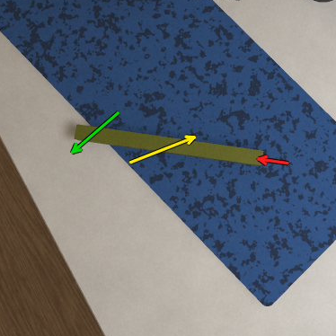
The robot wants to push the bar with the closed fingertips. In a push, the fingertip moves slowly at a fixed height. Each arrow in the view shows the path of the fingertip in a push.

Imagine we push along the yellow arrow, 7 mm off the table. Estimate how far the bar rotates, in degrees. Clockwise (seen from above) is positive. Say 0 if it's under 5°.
0

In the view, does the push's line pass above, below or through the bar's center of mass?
Through it

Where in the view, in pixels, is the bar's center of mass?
(169, 145)
